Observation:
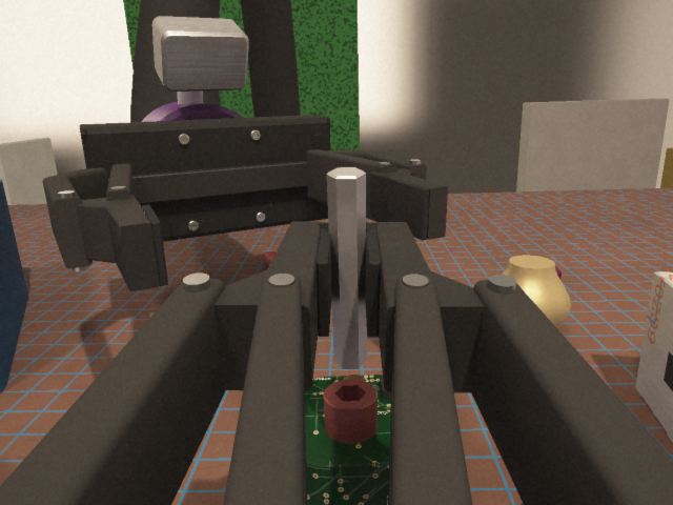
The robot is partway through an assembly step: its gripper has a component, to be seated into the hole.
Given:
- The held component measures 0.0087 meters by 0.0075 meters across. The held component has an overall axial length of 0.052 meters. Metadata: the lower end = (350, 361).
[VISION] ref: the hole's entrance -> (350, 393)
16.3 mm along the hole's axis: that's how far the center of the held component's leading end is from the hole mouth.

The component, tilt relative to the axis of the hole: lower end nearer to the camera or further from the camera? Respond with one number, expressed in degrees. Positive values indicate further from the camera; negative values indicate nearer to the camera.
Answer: 8.3

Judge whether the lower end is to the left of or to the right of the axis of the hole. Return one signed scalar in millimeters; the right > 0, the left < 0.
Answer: 0.2

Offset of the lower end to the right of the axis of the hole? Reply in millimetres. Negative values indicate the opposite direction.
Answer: 0.2

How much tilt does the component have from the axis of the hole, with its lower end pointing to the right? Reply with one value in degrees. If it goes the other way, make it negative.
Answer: -0.1

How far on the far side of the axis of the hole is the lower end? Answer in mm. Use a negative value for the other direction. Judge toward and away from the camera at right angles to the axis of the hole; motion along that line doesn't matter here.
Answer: -10.5

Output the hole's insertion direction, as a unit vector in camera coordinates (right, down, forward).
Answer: [0.03, 0.96, 0.29]

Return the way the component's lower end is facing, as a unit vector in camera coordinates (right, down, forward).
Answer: [0.03, 0.90, 0.43]

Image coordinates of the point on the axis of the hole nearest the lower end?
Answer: (349, 342)

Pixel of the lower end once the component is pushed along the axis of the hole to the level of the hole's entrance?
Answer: (351, 414)

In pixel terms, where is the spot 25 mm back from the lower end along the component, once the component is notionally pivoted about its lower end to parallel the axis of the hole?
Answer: (348, 272)
